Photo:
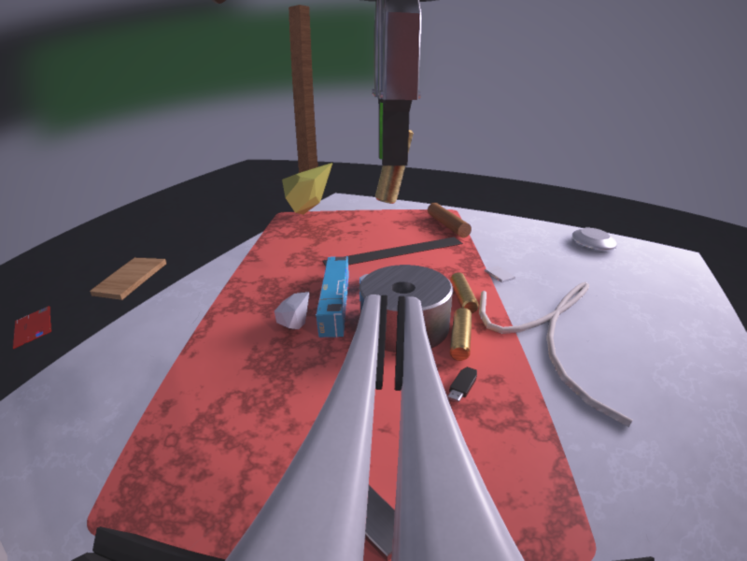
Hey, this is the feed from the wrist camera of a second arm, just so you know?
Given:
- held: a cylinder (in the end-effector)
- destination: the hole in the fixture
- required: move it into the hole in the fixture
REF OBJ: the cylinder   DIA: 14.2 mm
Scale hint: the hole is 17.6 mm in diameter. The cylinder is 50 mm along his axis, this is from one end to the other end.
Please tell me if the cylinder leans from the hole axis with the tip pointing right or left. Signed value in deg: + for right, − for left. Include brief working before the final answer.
Tip at (385,201)
20 mm back along its center line: (392,172)
If it were straight, that would be at (384,172)
The difference has a component of 7.7 px right
At about 1.55 px/mm, that's 7.7 / 1.55 = 5.0 mm
Its rear end leans asin(5.0 / 20) = 14° that way, so its tip points left
So: -14
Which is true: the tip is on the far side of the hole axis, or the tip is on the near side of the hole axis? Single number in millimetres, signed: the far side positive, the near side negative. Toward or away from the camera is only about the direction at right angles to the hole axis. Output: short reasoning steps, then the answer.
Tip at (385,201), hole at (403,287)
Gap along the axis ≈ 63.8 mm
Pushed straight in, it lands at (386,285)
Its miss has a component of 1.6 px to the far side
Scale that way ≈ 0.68 px/mm
Offset = 1.6 / 0.68 = 2.4 mm
So: +2.4
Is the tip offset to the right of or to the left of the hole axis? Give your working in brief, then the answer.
Tip at (385,201), hole at (403,287)
Gap along the axis ≈ 63.8 mm
Pushed straight in, it lands at (386,285)
Its miss has a component of 16.9 px left
Scale that way ≈ 1.38 px/mm
Offset = 16.9 / 1.38 = 12.2 mm
So: left
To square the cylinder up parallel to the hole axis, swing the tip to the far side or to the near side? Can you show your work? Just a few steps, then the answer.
If it were straight, the cylinder would be seen about 73° from end-on
It's seen about 82° from end-on
Its rear end leans 82 - 73 = 9° to the far side, so its tip points to the near side
So: far side
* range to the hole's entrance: 28.8 cm
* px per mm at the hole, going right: 1.4
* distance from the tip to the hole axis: 12.5 mm
